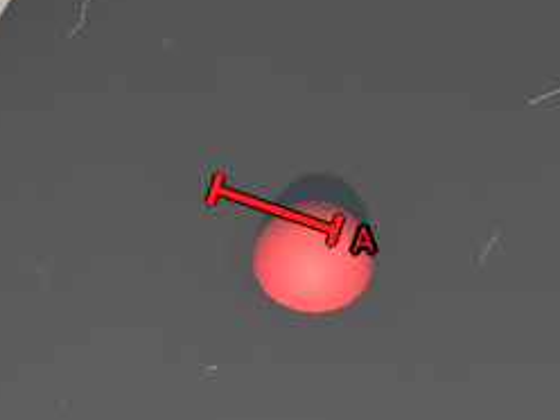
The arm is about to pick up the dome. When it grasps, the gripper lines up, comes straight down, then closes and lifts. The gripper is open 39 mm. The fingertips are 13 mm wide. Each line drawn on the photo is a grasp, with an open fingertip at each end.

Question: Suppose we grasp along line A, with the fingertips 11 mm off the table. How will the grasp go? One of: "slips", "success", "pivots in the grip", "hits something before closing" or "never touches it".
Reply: hits something before closing
